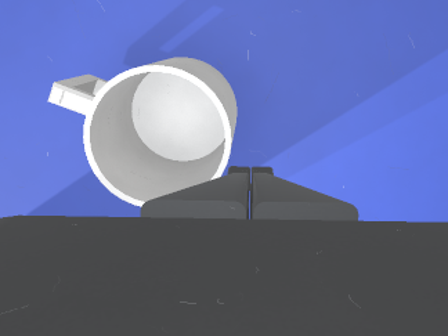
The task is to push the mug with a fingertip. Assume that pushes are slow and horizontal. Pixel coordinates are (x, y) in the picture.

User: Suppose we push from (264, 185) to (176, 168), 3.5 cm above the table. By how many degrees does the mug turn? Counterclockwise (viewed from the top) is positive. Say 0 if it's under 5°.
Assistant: -33
